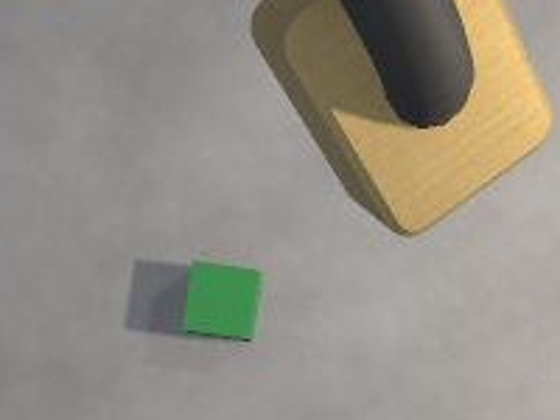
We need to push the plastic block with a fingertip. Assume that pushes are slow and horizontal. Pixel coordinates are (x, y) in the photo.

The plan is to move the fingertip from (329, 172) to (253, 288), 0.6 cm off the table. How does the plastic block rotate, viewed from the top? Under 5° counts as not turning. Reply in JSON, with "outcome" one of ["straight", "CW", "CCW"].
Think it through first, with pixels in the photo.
In the photo, it goes mostly down.
The center of mass is at (223, 302).
The push's line passes right of the center of mass.
Pushing down, right of the center of mass, turns it clockwise.
Answer: {"outcome": "CW"}
